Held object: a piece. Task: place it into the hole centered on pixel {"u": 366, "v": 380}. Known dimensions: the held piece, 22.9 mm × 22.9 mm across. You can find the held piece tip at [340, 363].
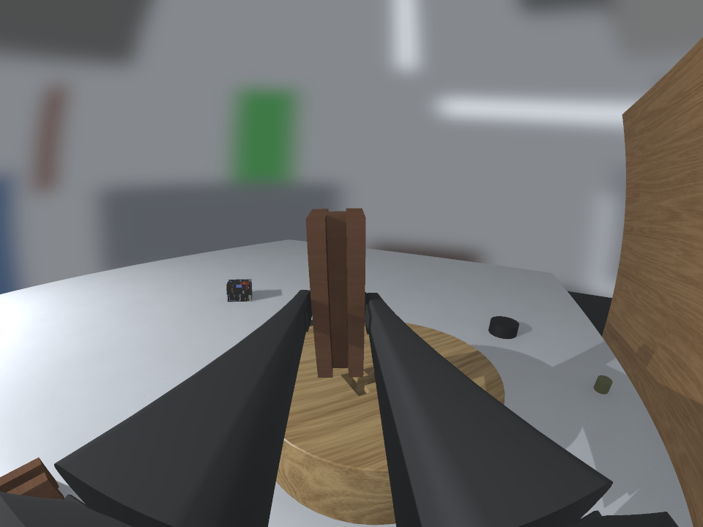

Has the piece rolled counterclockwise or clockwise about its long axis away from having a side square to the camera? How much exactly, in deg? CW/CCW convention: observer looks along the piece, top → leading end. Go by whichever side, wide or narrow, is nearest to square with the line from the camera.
Clockwise, 2 degrees
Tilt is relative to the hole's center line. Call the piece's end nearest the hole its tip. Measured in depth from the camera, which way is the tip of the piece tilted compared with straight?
Away from the camera
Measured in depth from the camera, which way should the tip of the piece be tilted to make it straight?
Toward the camera
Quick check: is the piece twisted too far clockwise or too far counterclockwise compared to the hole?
clockwise
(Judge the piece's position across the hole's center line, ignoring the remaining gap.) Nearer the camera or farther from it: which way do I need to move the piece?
Farther from it.
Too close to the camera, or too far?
Too close.
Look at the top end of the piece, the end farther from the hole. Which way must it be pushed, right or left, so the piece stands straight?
Right
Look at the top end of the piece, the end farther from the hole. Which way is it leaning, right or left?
Left
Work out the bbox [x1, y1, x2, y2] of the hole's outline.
[342, 366, 391, 395]
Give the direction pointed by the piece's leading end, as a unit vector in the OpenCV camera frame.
[0.01, 0.94, 0.35]
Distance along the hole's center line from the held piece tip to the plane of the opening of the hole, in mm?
18.3 mm
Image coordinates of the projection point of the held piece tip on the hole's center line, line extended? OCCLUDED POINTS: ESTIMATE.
[368, 354]
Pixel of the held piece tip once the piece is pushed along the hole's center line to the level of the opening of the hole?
[340, 389]
